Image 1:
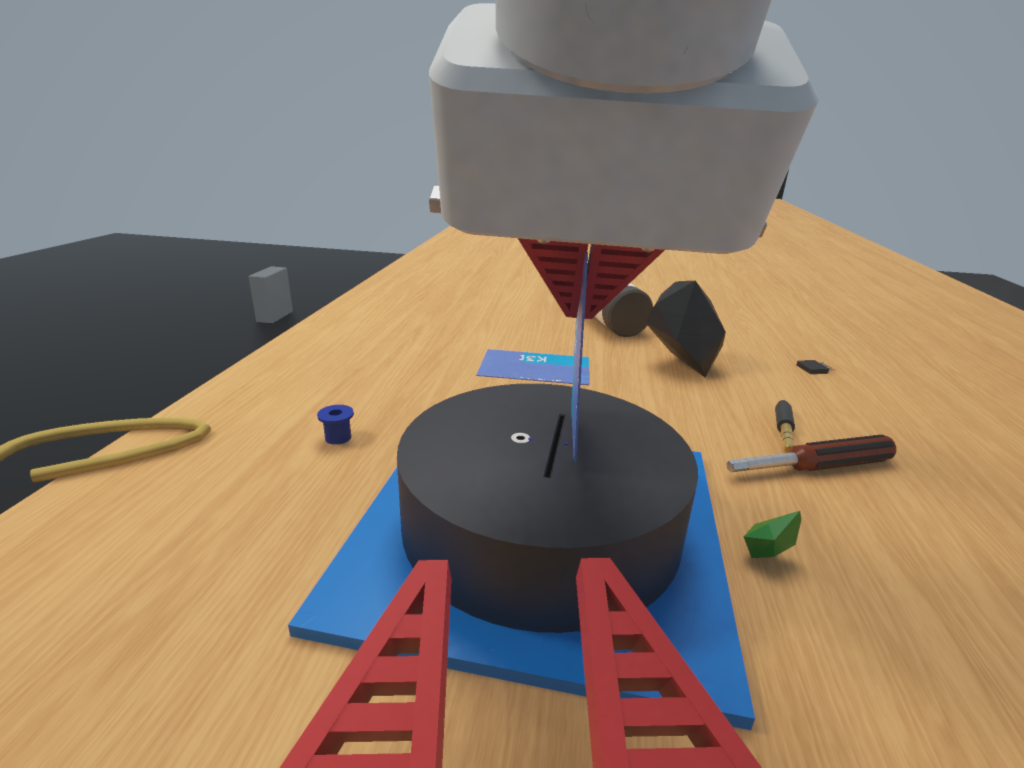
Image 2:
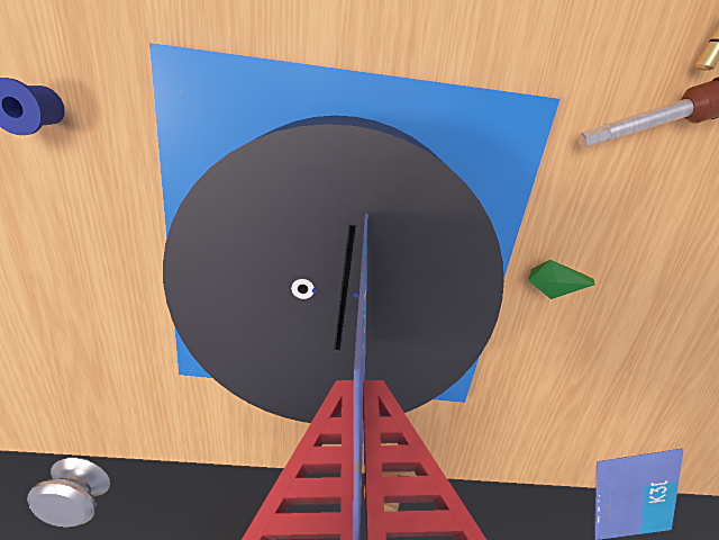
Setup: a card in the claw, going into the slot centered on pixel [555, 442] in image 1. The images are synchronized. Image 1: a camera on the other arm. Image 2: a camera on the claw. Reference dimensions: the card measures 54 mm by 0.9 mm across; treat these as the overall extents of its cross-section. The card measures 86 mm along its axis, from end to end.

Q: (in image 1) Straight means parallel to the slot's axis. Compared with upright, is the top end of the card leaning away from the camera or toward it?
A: away

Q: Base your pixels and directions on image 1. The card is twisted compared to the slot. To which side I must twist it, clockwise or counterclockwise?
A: Clockwise

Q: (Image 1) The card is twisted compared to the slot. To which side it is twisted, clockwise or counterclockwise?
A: Counterclockwise

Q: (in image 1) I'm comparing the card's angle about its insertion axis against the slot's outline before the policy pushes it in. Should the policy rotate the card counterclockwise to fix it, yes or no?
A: No.

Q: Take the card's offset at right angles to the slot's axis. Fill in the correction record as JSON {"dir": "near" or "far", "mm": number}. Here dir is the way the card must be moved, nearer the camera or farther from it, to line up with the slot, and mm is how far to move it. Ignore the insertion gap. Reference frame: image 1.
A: {"dir": "near", "mm": 6.0}

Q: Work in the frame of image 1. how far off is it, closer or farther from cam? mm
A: farther, 6.0 mm

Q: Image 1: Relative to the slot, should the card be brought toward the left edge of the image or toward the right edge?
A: It should be brought toward the left edge.

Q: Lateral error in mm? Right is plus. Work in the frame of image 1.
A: 7.6 mm

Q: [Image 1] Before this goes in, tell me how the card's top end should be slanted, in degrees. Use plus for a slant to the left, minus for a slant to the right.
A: -2°
